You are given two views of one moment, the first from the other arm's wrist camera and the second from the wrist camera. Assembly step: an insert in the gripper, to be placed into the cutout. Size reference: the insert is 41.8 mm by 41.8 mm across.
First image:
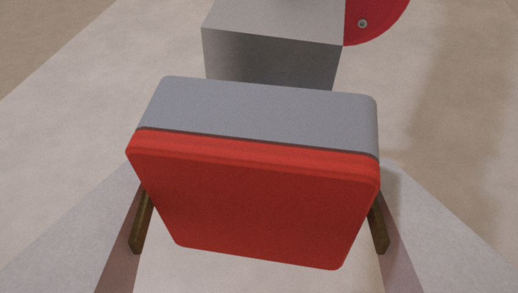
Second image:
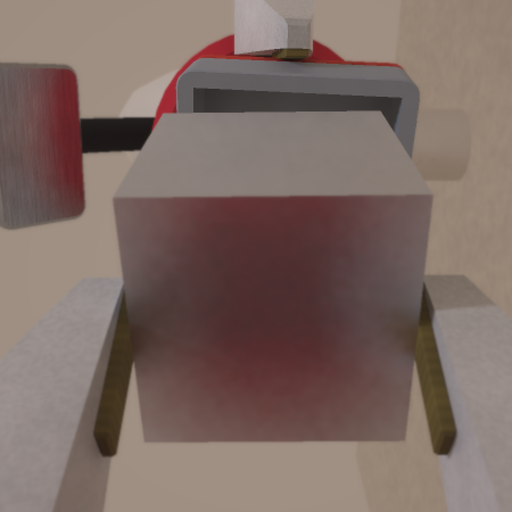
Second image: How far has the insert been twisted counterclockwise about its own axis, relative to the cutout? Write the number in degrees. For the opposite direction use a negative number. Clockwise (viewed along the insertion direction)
3

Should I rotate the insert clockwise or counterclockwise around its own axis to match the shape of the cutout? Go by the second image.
clockwise

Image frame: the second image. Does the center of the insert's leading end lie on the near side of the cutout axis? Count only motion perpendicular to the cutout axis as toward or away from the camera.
yes

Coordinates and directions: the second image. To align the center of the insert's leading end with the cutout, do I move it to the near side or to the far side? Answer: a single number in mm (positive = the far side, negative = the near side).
2.8

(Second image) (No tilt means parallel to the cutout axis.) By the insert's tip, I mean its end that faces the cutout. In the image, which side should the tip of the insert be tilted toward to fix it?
Right

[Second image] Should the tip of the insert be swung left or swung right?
It should be swung right.
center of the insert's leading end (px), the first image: (266, 91)
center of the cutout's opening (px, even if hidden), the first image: (265, 151)
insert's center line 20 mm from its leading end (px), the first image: (276, 57)
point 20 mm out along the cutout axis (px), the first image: (274, 104)
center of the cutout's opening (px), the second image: (291, 192)
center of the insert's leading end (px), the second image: (272, 213)
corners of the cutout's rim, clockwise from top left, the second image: (193, 87), (402, 97), (378, 284), (196, 273)
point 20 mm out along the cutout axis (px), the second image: (289, 223)
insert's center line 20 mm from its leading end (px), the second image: (272, 255)
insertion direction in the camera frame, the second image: [0.06, -0.45, 0.89]
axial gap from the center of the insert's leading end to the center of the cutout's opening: 22.0 mm
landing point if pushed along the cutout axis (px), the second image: (277, 179)
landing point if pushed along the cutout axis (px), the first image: (255, 142)

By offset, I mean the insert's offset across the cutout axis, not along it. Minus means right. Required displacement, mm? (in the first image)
-3.5 mm
